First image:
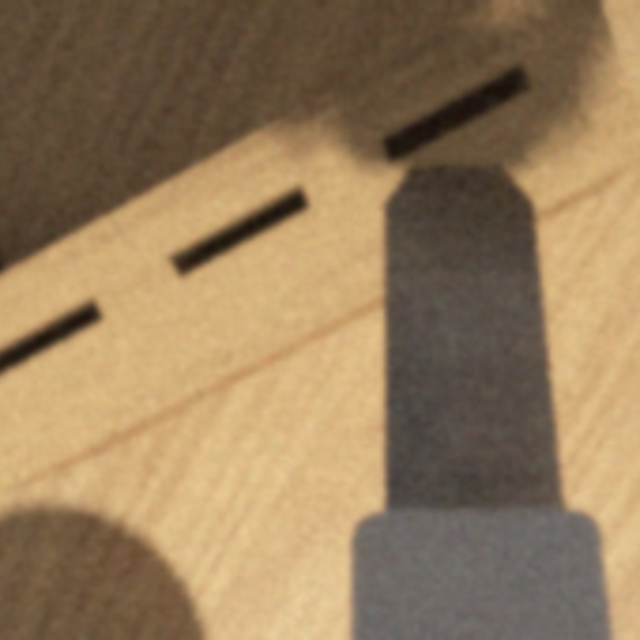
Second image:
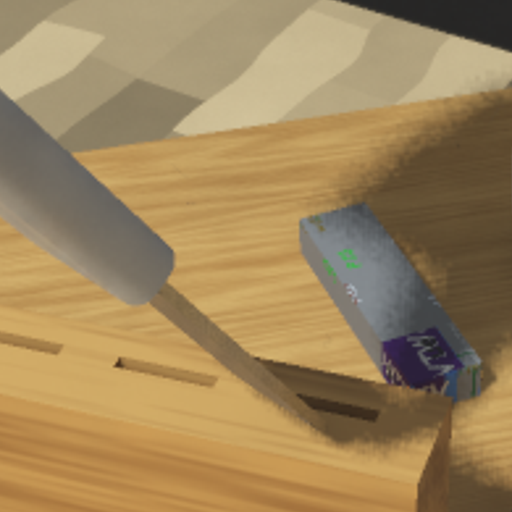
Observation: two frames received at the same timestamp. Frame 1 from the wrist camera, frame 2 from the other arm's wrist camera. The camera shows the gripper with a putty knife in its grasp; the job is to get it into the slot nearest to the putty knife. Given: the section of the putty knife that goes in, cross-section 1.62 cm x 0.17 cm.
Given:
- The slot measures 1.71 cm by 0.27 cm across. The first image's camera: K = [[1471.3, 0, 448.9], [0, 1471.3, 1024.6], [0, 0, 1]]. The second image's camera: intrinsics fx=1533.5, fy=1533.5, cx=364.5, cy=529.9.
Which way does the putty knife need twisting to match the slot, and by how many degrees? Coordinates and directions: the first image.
Counterclockwise, 24.9°

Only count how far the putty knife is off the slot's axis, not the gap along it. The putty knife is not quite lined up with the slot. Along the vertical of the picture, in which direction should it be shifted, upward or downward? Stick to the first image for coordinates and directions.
Upward

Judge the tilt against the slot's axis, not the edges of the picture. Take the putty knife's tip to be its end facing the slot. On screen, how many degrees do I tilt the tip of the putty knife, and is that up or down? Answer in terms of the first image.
32.5°, down

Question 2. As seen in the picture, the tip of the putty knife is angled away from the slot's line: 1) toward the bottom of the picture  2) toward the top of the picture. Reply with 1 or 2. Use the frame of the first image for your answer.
2

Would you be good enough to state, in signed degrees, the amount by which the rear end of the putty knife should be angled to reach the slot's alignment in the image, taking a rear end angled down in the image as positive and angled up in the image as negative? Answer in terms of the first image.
-32.5°
